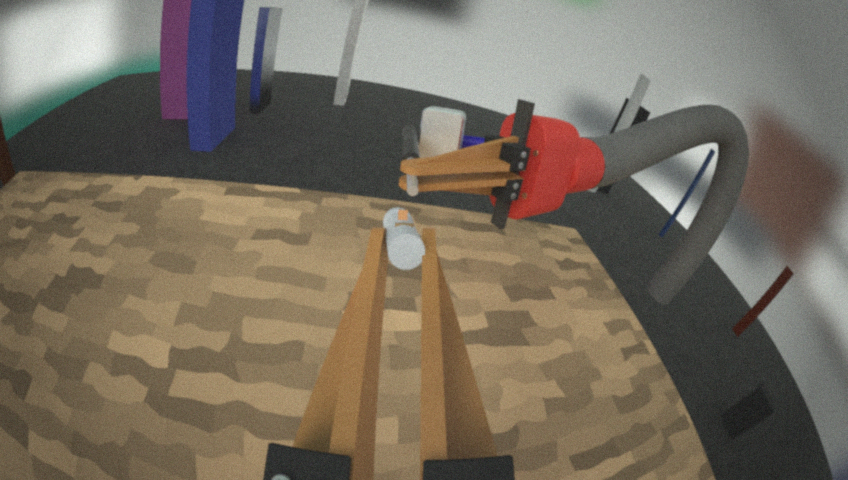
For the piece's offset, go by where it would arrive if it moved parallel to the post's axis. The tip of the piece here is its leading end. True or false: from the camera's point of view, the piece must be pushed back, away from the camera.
False
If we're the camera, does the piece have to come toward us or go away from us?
toward us
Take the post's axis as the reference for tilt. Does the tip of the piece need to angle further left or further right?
Further right
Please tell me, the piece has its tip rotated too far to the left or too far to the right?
Too far to the left.
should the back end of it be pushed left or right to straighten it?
left
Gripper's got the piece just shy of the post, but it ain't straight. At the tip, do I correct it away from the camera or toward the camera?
Toward
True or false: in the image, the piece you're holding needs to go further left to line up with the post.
False
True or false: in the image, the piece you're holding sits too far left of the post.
True
